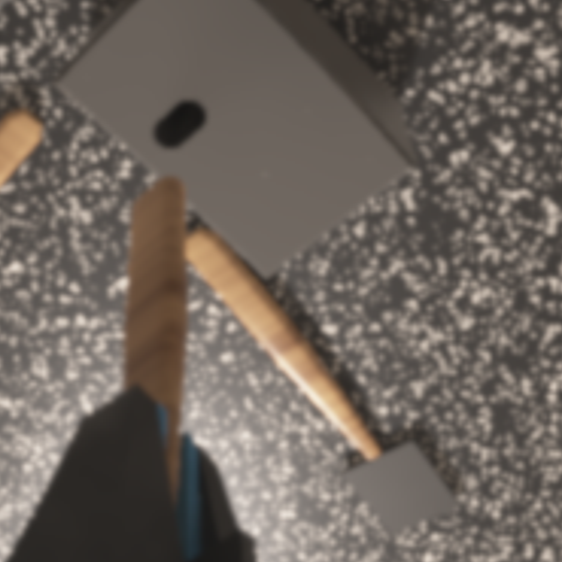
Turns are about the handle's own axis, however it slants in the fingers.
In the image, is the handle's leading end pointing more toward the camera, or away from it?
away
